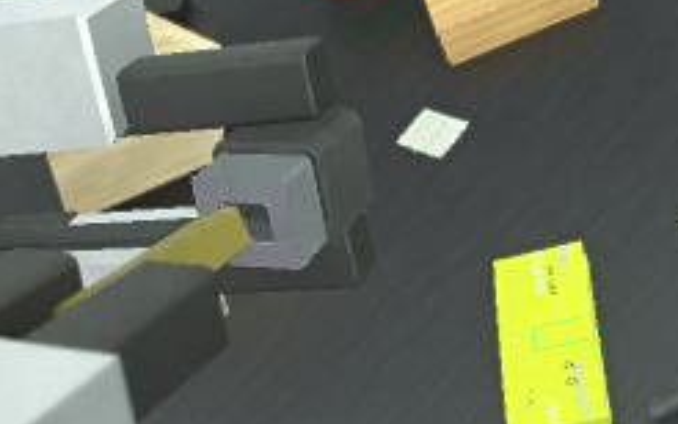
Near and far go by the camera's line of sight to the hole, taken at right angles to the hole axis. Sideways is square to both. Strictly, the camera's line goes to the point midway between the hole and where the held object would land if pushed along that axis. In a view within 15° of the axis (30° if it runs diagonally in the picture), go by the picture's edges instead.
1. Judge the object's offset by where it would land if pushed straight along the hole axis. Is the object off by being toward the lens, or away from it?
Toward the lens, 6 mm.
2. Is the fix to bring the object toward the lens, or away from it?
Away from the lens, 6 mm.
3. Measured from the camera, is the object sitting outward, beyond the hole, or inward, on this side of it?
Inward
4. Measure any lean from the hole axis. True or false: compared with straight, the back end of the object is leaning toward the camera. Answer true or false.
true
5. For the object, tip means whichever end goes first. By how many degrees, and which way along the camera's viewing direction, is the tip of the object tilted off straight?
5° away from the camera
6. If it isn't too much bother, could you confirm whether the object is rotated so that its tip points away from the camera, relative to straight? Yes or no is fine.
Yes
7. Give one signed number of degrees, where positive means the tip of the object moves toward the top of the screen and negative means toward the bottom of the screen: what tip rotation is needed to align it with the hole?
6
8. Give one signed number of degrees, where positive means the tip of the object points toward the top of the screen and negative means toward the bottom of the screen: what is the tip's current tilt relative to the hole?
-6
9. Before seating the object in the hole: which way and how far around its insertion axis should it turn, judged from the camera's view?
clockwise 19°
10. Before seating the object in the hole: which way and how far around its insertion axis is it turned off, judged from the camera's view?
counterclockwise 19°
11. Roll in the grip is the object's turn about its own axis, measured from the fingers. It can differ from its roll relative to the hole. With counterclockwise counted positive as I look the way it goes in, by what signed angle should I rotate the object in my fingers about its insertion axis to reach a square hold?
-19°
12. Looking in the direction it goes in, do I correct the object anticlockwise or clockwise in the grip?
clockwise
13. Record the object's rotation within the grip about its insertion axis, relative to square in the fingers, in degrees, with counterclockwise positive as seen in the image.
+19°
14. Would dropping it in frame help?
Yes
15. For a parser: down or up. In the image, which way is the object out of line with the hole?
up
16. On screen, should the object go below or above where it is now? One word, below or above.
below
